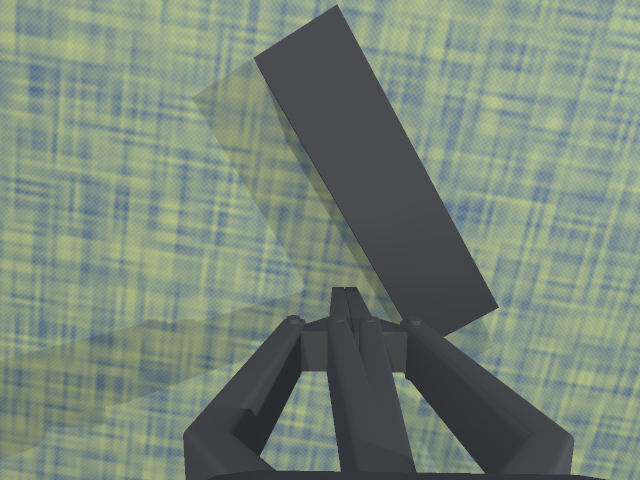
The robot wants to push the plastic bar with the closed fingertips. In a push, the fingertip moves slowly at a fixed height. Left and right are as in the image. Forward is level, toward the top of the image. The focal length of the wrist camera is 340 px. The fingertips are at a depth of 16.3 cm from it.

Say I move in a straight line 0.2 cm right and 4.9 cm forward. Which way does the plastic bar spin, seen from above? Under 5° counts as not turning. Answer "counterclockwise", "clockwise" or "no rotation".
no rotation

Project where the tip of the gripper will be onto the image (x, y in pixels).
[349, 197]
